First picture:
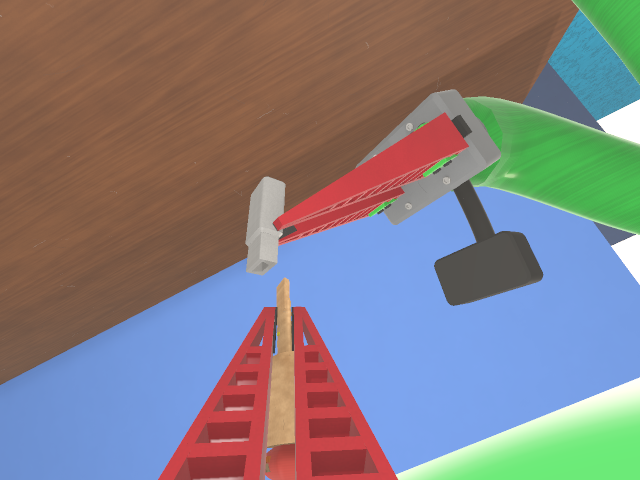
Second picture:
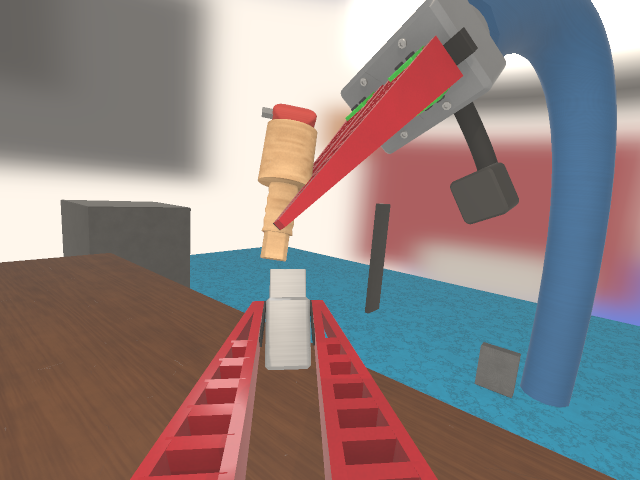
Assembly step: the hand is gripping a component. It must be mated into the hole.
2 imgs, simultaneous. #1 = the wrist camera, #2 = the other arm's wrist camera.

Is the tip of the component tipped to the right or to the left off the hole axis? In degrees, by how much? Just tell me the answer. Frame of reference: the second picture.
8 deg left

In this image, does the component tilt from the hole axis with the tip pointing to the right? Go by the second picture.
no

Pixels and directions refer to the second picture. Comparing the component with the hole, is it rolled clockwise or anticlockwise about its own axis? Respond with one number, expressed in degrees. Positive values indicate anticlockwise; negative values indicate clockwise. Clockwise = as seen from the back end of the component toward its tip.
6

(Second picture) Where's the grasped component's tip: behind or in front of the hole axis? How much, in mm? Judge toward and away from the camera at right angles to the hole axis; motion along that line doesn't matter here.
12.8 mm in front

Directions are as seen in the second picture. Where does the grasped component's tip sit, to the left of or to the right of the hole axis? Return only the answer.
left

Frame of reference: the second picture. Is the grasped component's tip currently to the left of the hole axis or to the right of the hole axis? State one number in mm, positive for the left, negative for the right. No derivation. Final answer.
6.2
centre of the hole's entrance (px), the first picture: (261, 267)
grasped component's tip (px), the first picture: (283, 282)
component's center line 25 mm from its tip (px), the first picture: (284, 338)
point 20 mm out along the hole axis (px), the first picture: (257, 315)
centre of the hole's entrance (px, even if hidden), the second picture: (288, 270)
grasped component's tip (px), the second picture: (273, 258)
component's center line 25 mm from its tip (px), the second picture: (281, 202)
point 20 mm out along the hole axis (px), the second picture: (287, 228)
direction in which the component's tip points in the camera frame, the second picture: [-0.11, 0.96, -0.27]
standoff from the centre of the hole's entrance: 2.3 mm
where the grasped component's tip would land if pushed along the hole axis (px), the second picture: (273, 264)
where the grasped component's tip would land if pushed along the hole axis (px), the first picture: (283, 278)

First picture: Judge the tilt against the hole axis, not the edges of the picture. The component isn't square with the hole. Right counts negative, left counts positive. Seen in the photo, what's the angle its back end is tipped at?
-3°

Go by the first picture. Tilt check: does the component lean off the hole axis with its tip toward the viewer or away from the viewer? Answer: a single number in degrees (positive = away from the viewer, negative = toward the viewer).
7

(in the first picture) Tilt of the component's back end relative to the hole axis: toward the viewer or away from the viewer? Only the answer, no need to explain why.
toward
